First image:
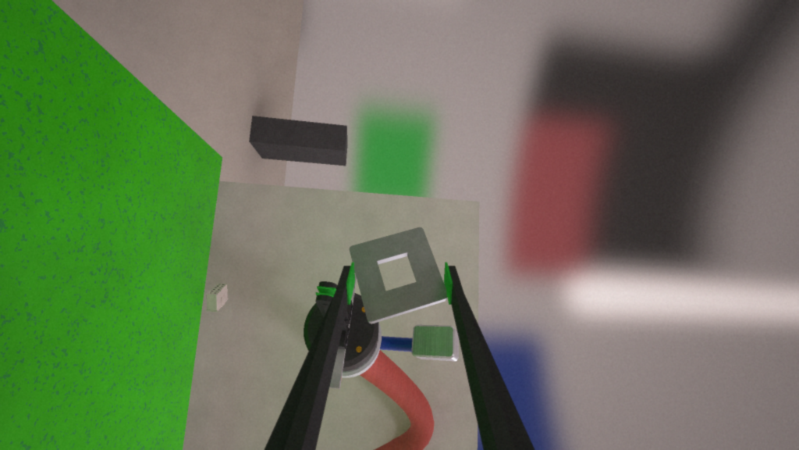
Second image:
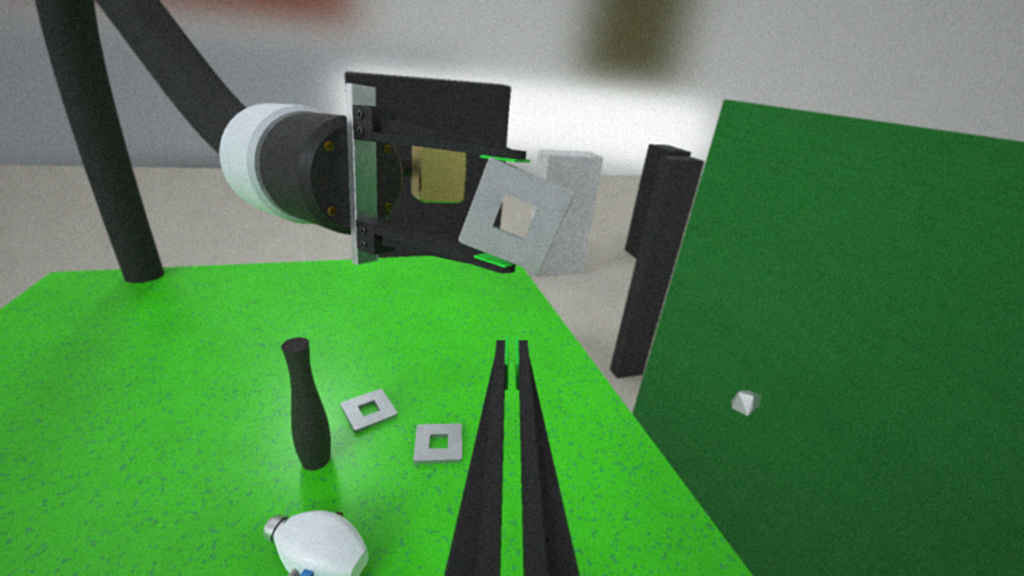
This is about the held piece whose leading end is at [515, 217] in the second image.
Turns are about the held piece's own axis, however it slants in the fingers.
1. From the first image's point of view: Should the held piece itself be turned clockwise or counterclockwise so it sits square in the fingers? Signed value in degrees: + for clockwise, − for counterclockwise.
17

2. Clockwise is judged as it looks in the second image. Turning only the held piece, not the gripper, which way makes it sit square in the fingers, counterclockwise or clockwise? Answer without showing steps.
Counterclockwise
